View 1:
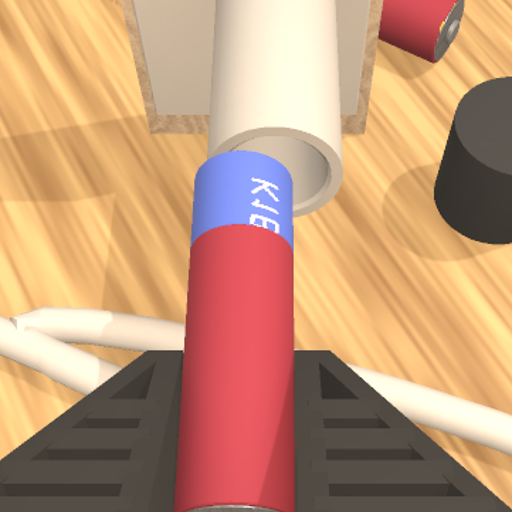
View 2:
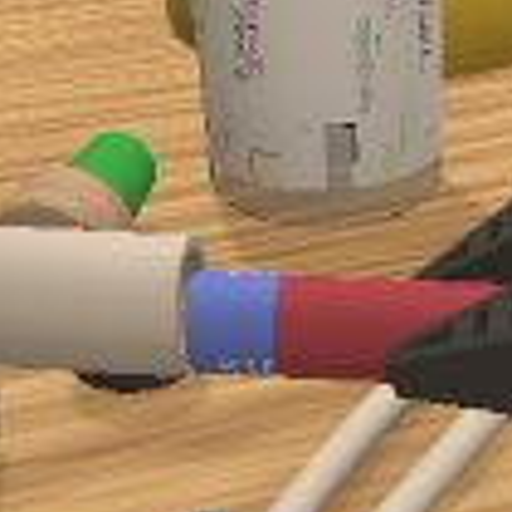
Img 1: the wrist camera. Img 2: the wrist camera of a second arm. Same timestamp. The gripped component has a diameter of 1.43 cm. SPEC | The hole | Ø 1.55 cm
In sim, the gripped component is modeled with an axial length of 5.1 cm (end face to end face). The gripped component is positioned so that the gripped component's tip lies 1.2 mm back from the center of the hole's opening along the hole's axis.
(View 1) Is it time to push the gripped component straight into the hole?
Not yet. Move the gripped component 5 mm right. Then guide it straight in.
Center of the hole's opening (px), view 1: (274, 177)
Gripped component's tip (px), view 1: (243, 183)
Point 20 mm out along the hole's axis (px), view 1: (274, 293)
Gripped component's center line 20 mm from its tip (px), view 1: (240, 301)
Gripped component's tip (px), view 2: (195, 321)
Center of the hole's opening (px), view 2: (194, 306)
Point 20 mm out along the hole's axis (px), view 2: (331, 313)
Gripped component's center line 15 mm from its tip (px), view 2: (299, 327)
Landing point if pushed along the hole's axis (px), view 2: (186, 321)
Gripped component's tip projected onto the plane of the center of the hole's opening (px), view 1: (244, 176)
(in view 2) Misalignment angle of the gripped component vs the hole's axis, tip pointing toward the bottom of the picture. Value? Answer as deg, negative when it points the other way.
0.0
